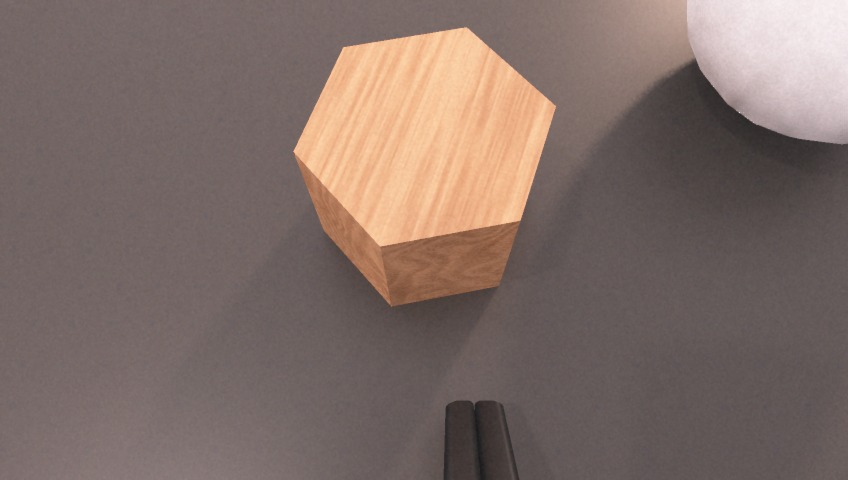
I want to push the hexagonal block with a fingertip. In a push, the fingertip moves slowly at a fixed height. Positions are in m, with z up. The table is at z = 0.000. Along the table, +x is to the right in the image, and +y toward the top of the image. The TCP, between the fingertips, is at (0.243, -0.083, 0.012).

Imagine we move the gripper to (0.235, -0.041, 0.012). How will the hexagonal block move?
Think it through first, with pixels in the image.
The push goes from (473, 409) to (437, 231).
In the image, it goes mostly up.
The center of mass is at (426, 175). Projected to the push's height, it's at (426, 191).
The push's line passes through the center of mass.
Pushing up, through the center of mass, slides it with almost no turn.
Answer: It slides along with almost no turn.

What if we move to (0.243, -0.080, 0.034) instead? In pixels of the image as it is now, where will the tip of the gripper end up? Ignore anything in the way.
(481, 378)

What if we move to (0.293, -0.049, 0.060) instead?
(789, 164)
